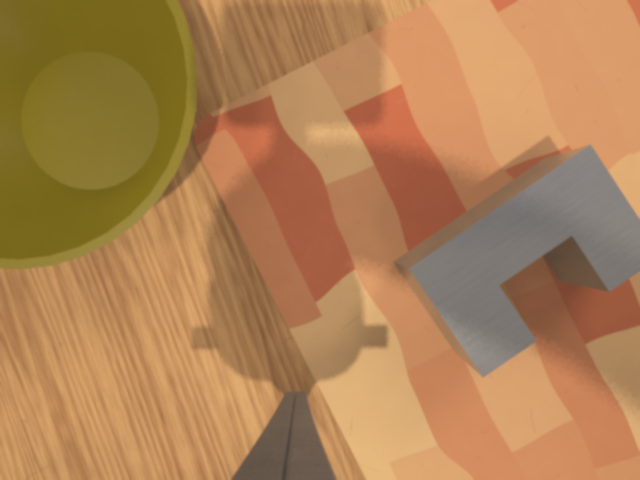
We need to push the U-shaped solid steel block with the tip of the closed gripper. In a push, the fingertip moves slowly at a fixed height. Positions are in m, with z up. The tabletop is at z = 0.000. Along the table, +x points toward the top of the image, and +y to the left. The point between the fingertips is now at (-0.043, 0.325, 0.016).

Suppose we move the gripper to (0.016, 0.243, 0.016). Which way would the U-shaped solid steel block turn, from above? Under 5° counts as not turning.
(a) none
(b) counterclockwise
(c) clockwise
a

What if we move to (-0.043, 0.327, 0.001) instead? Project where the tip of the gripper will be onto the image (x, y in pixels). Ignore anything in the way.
(292, 394)

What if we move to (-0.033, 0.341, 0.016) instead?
(260, 386)
